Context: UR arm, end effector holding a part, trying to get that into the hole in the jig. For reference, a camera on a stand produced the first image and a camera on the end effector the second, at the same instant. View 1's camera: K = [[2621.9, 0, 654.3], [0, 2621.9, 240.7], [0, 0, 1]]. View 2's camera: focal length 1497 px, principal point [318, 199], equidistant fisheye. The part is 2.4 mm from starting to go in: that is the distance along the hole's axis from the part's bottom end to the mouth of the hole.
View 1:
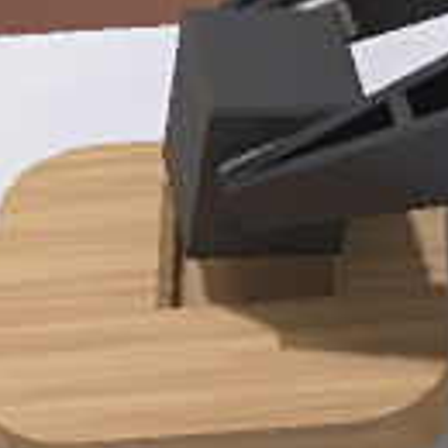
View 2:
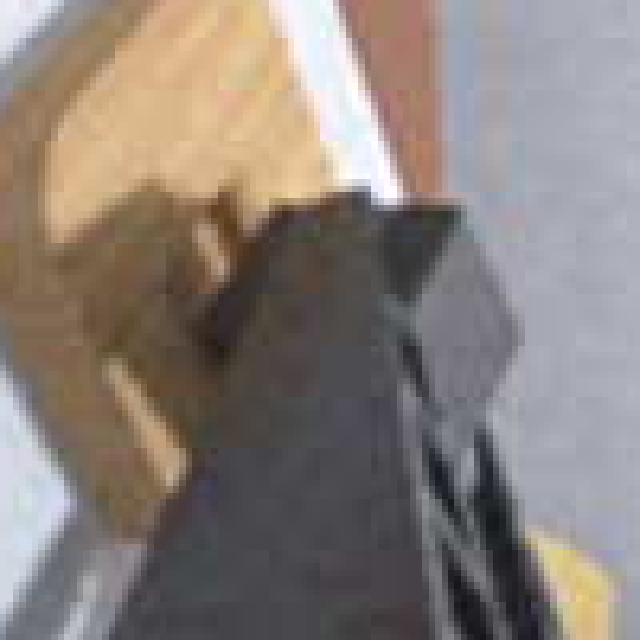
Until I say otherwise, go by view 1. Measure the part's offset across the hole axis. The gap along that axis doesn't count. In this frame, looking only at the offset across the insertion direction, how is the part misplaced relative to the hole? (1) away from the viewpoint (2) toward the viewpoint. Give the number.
1
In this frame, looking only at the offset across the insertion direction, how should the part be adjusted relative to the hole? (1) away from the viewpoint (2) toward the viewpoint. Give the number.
2
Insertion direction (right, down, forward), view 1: [0.00, 0.72, 0.69]
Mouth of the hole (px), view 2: [238, 307]
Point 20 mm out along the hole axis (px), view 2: [419, 291]
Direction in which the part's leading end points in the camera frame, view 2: [-0.80, -0.02, 0.60]
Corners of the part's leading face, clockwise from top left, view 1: [168, 160], [306, 157], [333, 254], [190, 259]
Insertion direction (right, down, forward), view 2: [-0.90, 0.11, 0.43]
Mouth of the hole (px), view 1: [252, 237]
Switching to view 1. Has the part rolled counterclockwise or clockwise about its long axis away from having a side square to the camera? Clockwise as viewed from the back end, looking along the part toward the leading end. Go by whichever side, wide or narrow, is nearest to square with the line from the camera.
Counterclockwise
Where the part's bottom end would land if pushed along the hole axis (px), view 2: [246, 327]
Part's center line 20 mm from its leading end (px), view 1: [272, 79]
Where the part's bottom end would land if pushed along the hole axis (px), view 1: [252, 222]
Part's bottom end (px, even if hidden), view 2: [267, 325]
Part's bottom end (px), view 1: [250, 207]
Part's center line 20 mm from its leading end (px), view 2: [432, 339]
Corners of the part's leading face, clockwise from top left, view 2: [269, 209], [336, 319], [265, 440], [189, 332]
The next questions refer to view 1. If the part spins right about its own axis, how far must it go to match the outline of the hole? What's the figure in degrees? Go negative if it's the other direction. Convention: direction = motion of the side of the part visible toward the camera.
-11
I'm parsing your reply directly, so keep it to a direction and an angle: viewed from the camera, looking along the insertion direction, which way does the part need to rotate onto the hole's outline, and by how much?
clockwise 11°
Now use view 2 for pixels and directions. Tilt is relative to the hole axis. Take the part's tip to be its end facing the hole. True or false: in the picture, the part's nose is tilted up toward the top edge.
True
